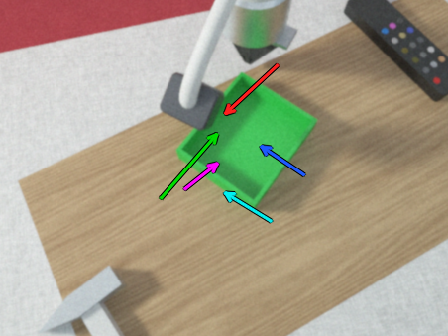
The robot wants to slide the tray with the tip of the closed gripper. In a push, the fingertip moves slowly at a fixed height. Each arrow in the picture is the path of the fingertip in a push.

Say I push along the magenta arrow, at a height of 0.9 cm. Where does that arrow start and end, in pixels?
From (185, 189) to (217, 163)

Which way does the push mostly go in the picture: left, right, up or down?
right

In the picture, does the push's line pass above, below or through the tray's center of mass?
Through it

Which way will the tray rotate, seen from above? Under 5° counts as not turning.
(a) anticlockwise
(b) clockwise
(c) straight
c
